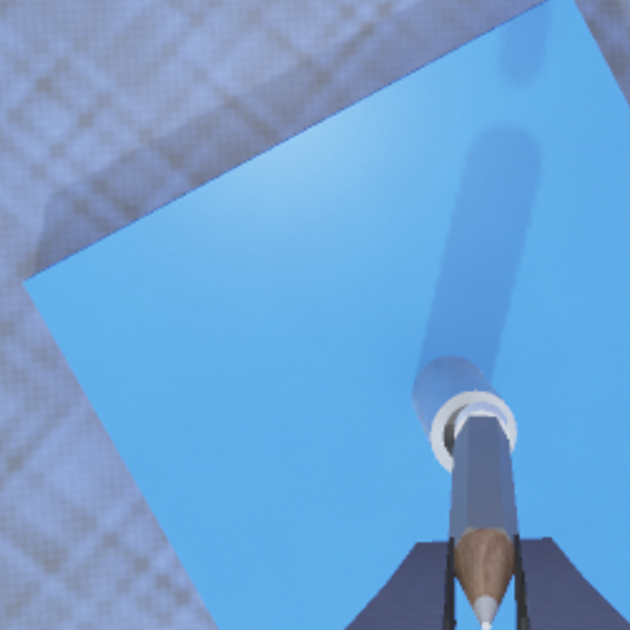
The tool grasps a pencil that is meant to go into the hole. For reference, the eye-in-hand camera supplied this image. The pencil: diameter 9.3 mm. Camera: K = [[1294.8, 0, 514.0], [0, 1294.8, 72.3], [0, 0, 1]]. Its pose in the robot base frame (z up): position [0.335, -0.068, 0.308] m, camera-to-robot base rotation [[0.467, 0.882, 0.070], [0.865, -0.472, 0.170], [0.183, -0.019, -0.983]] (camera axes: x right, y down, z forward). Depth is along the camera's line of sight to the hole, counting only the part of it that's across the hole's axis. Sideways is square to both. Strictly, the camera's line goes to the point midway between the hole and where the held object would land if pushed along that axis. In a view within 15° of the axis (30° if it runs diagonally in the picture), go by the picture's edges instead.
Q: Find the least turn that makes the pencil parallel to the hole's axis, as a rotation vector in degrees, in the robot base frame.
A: [-8, 4, 0]

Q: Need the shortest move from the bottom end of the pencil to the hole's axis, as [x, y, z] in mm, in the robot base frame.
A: [3.6, -1.6, 0.0]

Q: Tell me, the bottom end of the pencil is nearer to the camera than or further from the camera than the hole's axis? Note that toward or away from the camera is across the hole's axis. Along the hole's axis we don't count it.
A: Nearer

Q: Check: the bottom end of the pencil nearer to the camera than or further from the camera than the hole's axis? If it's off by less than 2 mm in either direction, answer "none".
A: Nearer

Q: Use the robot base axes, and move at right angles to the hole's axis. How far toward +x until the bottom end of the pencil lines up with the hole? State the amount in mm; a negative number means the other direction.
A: 4

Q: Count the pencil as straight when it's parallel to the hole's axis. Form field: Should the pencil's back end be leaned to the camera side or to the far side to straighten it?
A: The back end should be leaned 4.7° to the far side.

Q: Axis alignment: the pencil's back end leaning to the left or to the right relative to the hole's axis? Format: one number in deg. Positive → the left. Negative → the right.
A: 7.4

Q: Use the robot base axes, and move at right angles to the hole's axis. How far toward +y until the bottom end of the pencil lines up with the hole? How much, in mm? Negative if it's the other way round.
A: -2

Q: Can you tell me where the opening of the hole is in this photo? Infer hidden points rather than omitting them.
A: (473, 434)

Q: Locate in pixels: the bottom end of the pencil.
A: (481, 427)

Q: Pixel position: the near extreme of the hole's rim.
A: (458, 408)

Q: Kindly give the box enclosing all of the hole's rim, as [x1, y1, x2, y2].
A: [443, 403, 504, 465]

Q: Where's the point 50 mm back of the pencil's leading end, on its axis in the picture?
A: (483, 520)

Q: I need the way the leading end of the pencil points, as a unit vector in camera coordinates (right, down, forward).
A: [-0.03, 0.02, 1.00]

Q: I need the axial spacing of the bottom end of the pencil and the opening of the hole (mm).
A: 10 mm

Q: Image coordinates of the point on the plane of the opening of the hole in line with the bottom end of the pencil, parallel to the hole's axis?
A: (472, 412)
